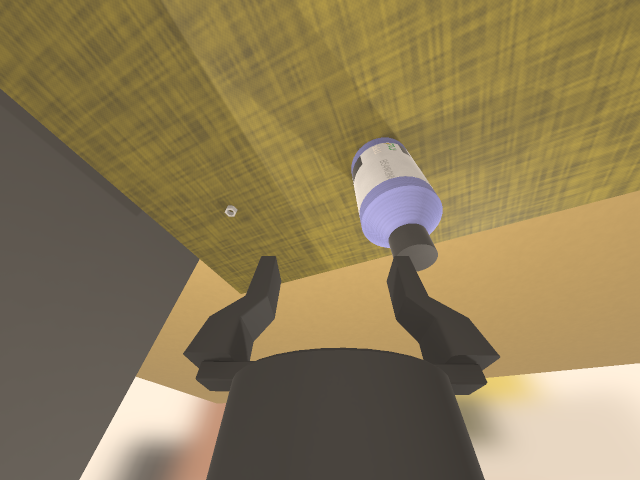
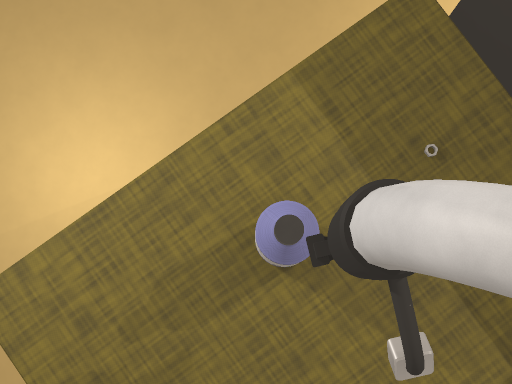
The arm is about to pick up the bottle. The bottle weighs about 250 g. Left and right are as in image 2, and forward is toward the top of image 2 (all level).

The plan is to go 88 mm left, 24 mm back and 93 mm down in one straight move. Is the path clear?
No
